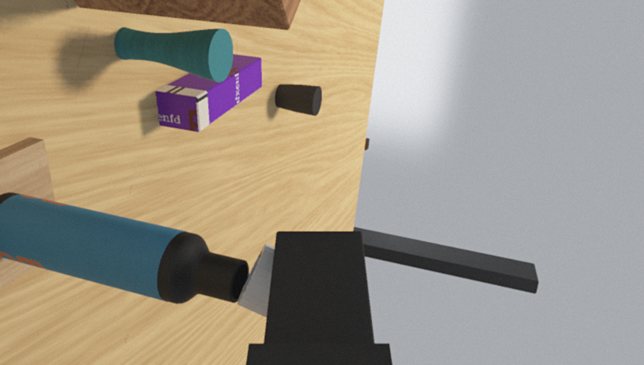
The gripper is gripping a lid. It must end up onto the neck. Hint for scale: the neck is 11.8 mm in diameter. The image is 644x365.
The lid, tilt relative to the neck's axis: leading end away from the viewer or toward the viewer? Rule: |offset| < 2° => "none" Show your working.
If it were straight, the lid would be seen about 70° from end-on
It's seen about 93° from end-on
Its rear end leans 93 - 70 = 23° away from the viewer, so its leading end points toward the viewer
Final answer: toward

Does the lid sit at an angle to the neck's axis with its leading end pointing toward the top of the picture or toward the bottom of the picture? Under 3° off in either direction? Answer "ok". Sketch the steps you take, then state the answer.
Leading end at x=251, y=273
10 mm back along its center line: x=285, y=289
If it were straight, that would be at x=286, y=281
The difference has a component of 7.2 px toward the bottom of the picture
At about 3.89 px/mm, that's 7.2 / 3.89 = 1.9 mm
Its rear end leans asin(1.9 / 10) = 11° that way, so its leading end points toward the top of the picture
Final answer: up

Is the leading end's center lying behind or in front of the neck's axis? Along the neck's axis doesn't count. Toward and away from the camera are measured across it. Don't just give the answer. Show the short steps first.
Leading end at x=251, y=273, neck at x=240, y=281
Gap along the axis ≈ 3.9 mm
Pushed straight on, it lands at x=238, y=270
Its miss has a component of 5.0 px toward the viewer
Scale that way ≈ 1.36 px/mm
Offset = 5.0 / 1.36 = 3.7 mm
Final answer: in front

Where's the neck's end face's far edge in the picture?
x=247, y=283

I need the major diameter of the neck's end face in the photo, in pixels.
44

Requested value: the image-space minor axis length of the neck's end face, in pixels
16

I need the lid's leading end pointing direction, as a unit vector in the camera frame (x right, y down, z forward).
[-0.90, -0.43, -0.09]

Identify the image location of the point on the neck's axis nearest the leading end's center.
x=253, y=284
